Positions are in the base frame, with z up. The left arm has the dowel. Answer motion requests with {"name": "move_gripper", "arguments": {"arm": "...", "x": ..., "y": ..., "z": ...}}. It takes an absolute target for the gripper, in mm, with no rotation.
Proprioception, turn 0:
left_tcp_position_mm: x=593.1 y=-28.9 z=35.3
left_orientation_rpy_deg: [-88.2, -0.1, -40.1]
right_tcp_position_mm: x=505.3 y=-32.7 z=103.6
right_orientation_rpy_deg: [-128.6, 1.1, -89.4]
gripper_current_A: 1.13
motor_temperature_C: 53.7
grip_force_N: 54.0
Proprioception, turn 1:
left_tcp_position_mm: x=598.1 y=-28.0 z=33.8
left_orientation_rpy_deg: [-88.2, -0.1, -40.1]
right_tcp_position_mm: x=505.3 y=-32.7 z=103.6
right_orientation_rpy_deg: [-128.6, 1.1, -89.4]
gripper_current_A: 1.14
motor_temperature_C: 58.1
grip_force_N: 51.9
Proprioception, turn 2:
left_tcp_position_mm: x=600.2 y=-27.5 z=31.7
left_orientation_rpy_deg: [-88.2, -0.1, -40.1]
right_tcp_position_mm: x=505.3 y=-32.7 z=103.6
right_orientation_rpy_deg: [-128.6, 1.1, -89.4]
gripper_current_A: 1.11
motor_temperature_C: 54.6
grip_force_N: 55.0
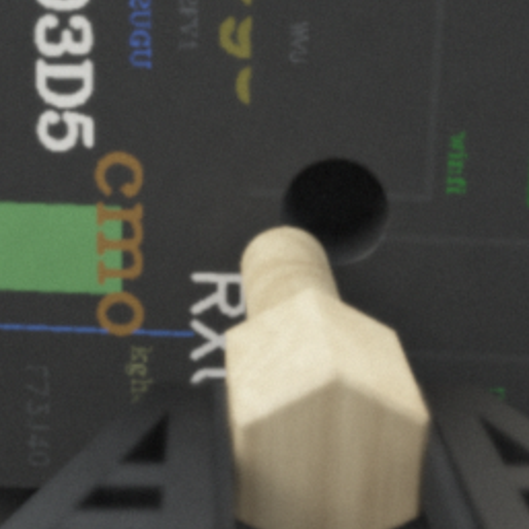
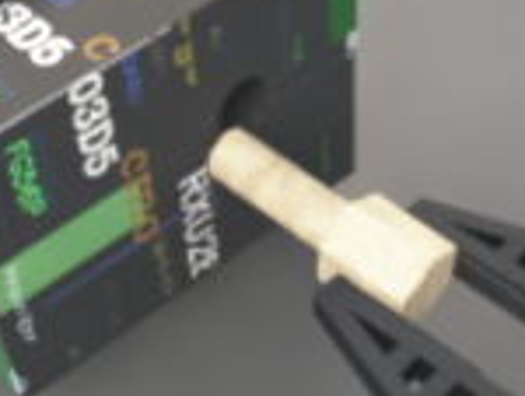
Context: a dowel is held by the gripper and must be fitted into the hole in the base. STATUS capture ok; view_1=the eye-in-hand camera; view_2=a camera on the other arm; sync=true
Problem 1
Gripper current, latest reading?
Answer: 1.11 A
